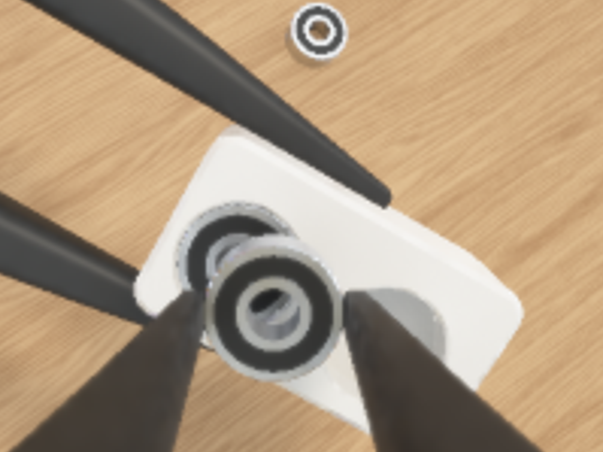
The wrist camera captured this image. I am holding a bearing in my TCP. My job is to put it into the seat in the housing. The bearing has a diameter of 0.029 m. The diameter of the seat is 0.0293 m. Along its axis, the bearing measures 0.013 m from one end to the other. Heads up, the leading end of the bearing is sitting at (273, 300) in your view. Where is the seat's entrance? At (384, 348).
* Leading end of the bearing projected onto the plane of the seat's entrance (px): (273, 284)
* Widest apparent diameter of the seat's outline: 123 px
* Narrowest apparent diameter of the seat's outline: 115 px
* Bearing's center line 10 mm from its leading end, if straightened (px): (273, 313)

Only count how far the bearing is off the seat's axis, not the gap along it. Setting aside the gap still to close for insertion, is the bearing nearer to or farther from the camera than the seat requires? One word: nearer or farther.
nearer

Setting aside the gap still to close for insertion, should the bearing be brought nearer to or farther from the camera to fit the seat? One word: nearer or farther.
farther
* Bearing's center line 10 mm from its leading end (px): (273, 311)
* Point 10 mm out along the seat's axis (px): (390, 362)
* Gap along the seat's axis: 14 mm
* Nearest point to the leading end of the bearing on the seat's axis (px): (392, 368)

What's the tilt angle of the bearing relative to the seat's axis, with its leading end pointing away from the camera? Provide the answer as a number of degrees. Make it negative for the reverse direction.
2.5
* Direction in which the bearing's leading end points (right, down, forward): [0.02, -0.19, 0.98]
